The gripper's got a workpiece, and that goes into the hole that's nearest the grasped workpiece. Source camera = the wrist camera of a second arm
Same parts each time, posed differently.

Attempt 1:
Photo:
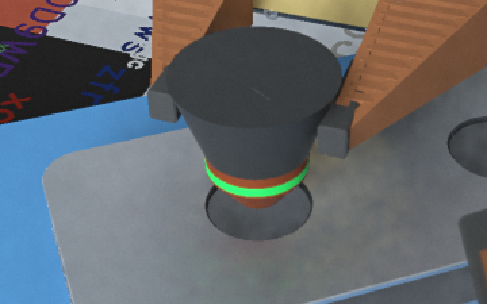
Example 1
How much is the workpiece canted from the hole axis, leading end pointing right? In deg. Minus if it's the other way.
0

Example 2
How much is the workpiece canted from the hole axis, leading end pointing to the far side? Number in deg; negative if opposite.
0

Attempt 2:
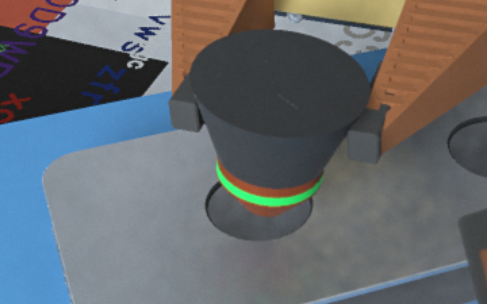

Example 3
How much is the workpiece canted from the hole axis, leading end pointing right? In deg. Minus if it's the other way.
-6

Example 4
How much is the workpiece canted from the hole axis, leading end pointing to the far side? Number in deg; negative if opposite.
+1

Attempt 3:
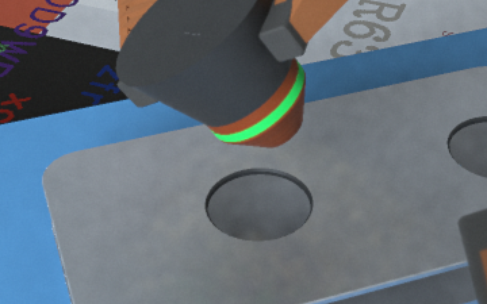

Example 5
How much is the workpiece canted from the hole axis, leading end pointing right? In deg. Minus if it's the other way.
+33

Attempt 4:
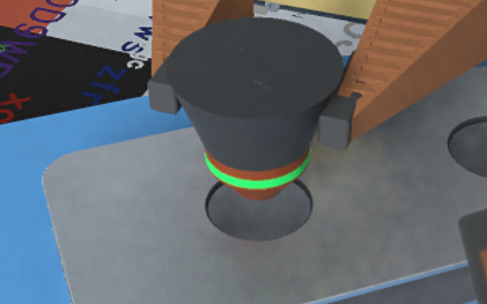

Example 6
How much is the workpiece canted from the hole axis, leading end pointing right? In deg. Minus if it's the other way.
0

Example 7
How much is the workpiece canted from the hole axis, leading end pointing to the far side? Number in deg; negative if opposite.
0

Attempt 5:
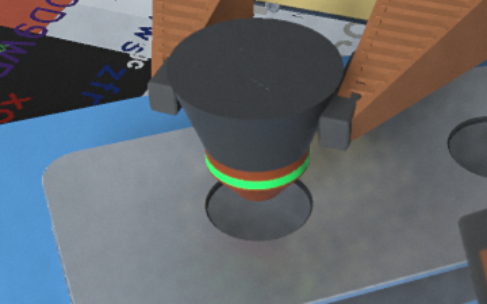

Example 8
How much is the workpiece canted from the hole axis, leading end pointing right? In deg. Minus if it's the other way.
0

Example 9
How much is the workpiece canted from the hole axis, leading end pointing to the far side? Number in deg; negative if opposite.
0

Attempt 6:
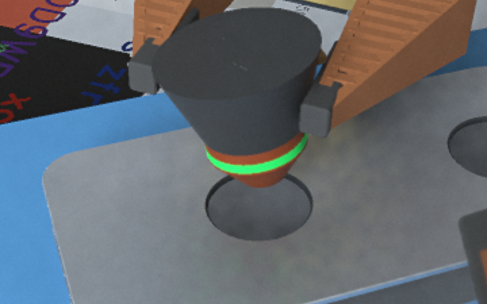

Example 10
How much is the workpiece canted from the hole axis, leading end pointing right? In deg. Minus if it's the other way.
+9

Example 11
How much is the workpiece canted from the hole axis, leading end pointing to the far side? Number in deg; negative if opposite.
-3

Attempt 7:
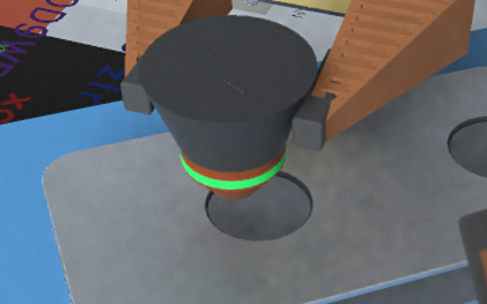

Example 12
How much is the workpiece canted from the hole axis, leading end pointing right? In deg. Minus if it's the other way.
0

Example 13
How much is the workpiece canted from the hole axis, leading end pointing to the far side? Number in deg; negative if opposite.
+2

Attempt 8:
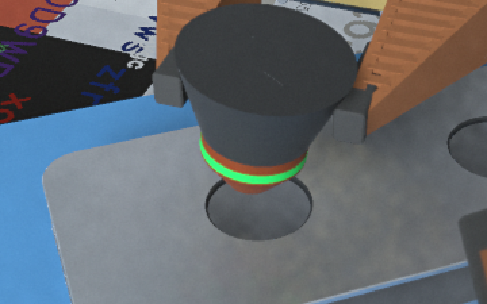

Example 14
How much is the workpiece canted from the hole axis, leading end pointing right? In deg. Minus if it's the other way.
-7

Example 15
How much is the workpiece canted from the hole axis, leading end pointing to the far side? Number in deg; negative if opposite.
+3
